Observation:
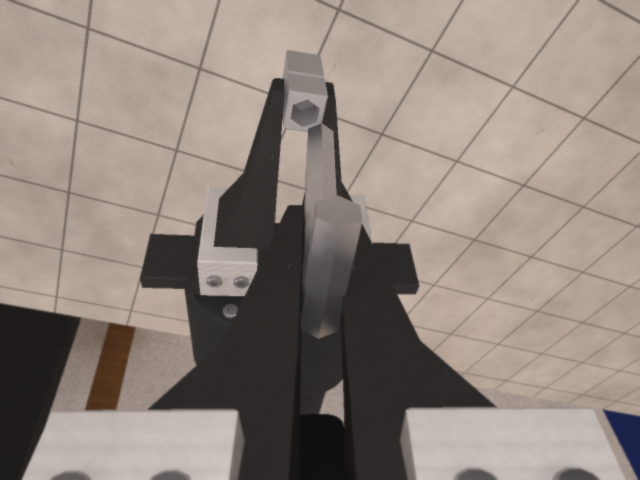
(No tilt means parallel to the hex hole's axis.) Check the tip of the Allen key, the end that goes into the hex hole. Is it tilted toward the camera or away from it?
Away from it
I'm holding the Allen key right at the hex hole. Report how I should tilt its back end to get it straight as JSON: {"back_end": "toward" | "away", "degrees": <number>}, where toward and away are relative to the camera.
{"back_end": "away", "degrees": 3}
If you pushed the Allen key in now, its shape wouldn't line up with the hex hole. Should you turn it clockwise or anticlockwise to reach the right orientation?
Turn it clockwise.
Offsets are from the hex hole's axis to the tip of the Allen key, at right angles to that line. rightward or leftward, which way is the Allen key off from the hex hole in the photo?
rightward
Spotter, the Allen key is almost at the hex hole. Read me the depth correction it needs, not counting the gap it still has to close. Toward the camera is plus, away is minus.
+4.3 mm
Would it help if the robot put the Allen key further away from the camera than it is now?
No
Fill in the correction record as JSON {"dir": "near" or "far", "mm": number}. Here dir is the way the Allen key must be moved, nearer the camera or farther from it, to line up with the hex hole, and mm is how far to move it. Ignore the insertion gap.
{"dir": "near", "mm": 4.3}
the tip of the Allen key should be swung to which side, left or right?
left
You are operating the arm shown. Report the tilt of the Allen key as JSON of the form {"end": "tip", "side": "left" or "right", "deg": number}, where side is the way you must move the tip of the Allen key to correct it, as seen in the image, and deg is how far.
{"end": "tip", "side": "left", "deg": 4}
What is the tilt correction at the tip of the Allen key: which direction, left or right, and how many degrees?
Left, 4°
